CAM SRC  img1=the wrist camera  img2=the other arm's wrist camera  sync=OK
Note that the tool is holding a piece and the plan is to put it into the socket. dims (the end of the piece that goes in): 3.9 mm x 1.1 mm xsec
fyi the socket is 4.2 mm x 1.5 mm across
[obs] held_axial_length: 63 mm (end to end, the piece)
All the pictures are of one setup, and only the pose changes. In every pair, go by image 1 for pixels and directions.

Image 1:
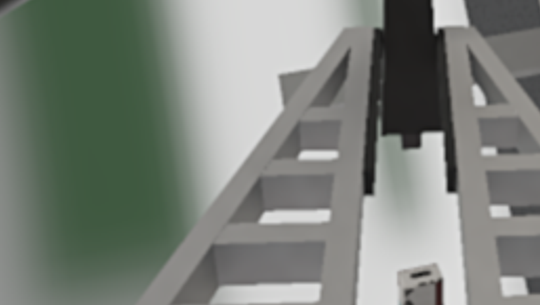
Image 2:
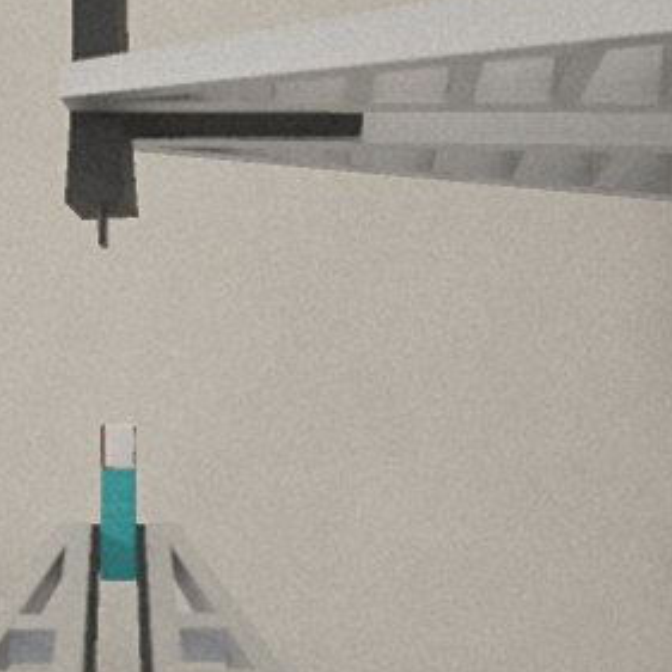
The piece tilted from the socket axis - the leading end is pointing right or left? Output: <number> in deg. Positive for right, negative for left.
0
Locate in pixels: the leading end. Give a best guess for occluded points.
(411, 148)
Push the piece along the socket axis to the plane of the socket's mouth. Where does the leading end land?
(414, 267)

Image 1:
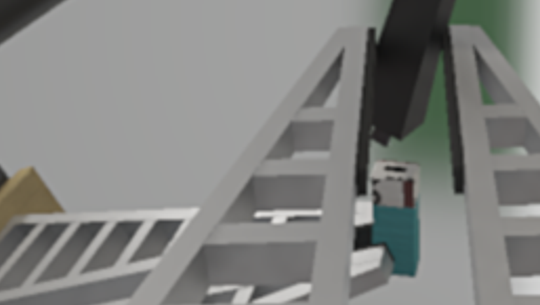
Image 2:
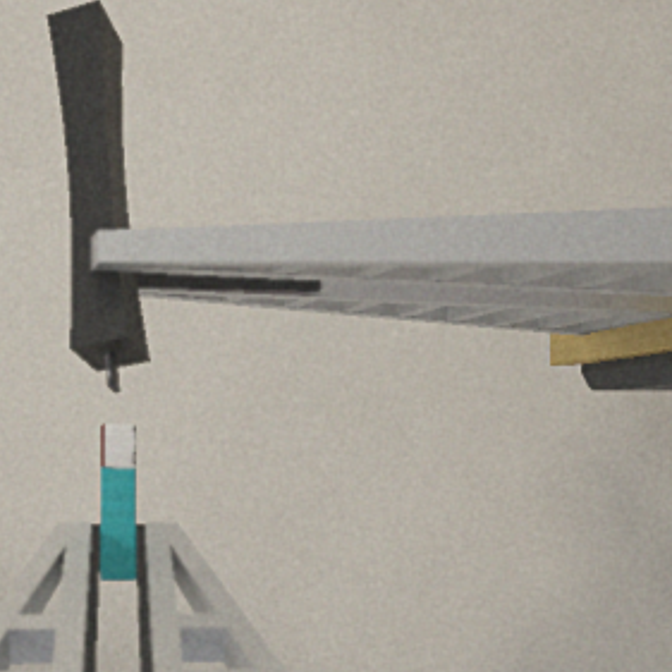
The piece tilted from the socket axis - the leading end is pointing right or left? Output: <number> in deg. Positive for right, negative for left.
-17
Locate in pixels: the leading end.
(379, 142)
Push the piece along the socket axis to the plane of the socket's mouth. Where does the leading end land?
(379, 165)

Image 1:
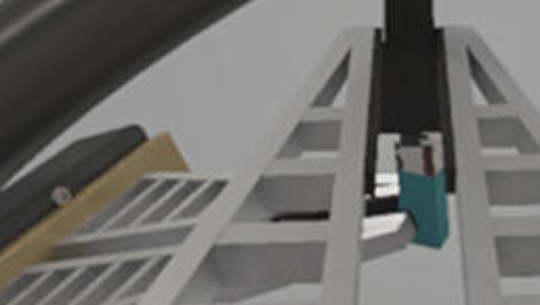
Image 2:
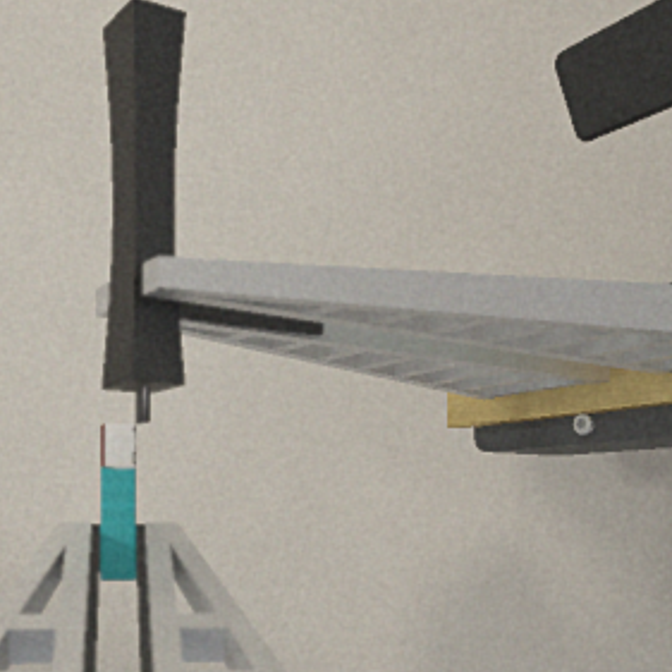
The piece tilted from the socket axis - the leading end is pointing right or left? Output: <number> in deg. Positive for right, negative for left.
-4
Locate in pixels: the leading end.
(410, 145)
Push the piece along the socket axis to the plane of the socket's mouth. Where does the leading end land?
(410, 146)
